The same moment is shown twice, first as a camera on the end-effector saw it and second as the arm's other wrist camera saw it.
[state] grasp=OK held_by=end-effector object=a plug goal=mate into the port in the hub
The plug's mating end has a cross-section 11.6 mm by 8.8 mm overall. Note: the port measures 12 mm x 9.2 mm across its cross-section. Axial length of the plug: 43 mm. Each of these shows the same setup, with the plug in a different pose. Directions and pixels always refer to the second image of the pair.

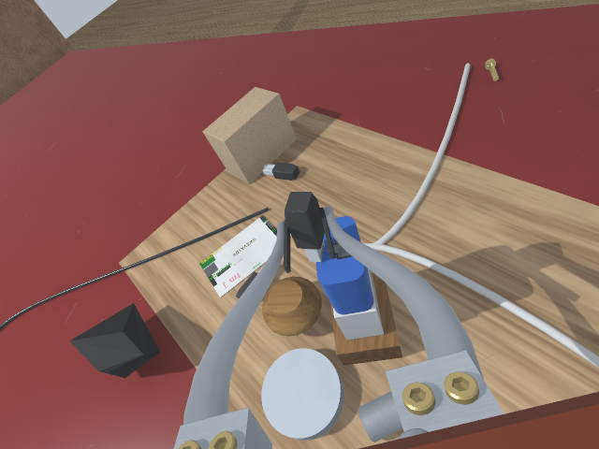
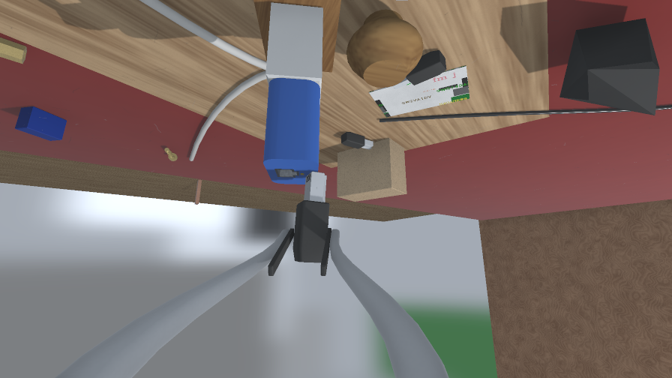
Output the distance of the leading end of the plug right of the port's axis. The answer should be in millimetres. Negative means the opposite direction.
15
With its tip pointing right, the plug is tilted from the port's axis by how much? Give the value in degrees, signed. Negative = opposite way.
3
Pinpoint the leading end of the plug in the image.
x=315, y=174
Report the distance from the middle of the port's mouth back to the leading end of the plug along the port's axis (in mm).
0 mm

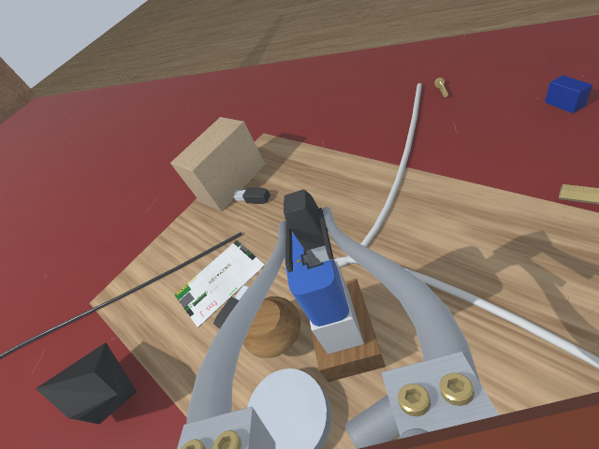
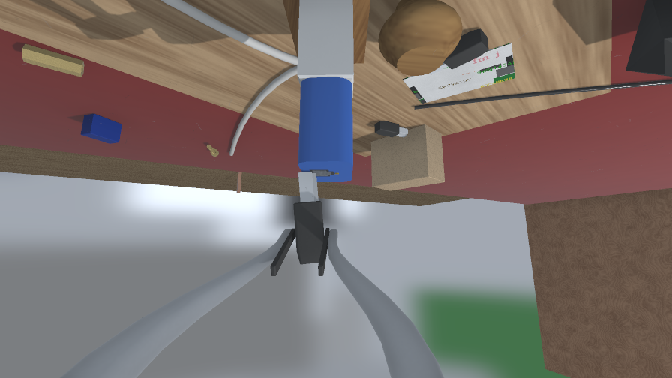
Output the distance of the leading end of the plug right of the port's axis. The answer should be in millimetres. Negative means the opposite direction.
-8
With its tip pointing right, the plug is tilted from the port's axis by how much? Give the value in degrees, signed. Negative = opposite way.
-6
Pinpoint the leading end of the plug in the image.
x=305, y=174
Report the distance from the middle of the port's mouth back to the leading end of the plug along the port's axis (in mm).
1 mm

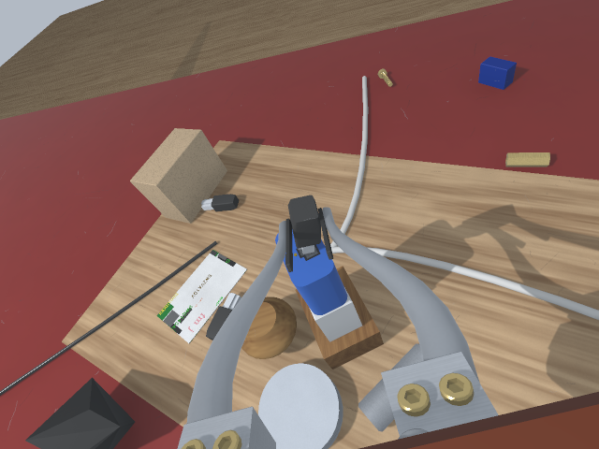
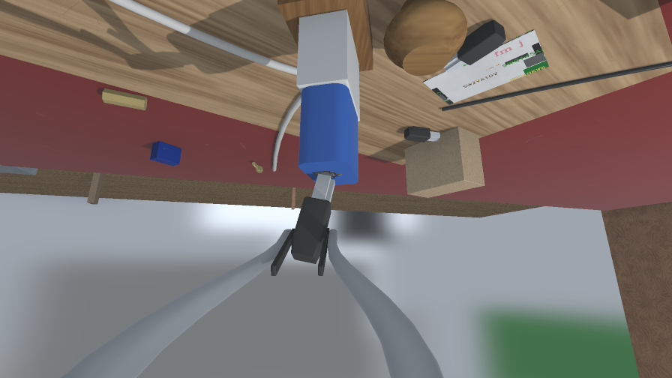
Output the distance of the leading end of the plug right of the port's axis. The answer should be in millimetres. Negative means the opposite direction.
0
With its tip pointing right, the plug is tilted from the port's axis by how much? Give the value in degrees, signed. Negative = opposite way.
12
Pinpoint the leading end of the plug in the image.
x=325, y=180
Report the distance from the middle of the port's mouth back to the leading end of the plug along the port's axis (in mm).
2 mm

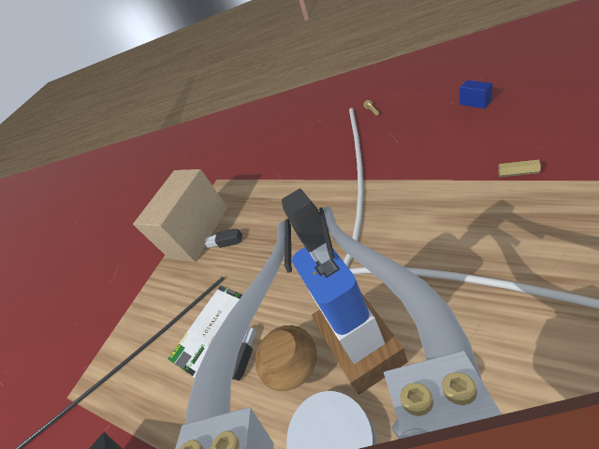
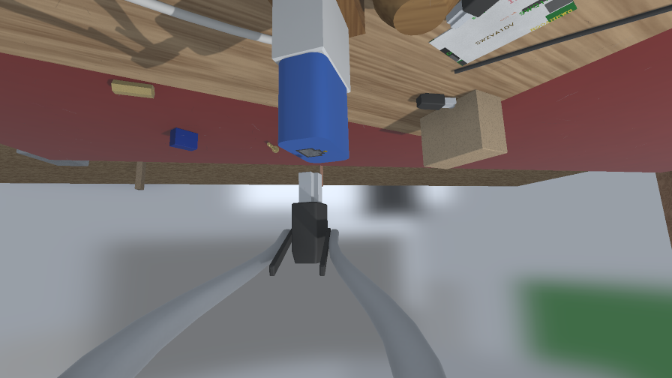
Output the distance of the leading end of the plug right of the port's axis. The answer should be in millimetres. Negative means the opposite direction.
0
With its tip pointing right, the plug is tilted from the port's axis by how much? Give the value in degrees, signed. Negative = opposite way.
0
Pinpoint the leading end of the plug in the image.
x=309, y=174
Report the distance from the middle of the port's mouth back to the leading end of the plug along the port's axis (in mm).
11 mm

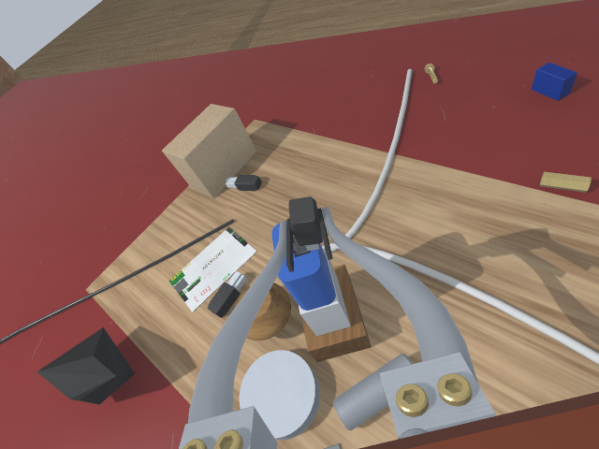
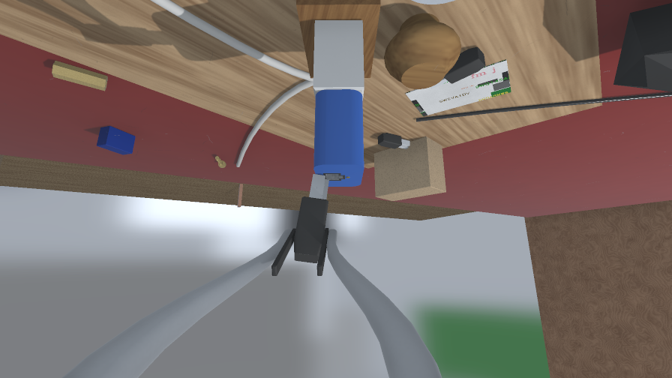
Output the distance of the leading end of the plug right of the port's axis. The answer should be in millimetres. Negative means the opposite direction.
-7
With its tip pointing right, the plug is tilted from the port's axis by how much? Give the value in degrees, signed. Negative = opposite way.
6
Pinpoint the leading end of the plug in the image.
x=318, y=180
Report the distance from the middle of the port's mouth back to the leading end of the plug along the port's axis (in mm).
2 mm

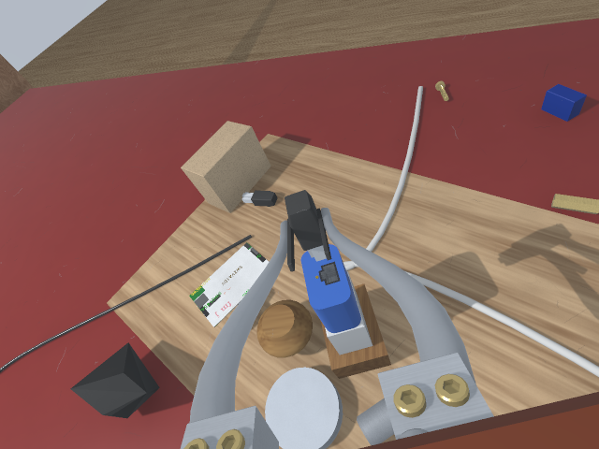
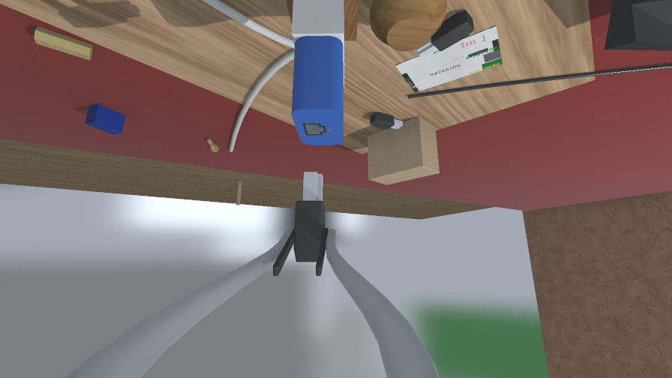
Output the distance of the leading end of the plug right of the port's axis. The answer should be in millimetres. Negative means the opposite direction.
0
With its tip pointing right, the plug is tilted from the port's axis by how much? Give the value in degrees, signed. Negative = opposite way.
0
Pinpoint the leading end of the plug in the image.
x=311, y=174
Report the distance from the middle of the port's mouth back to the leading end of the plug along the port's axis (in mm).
25 mm
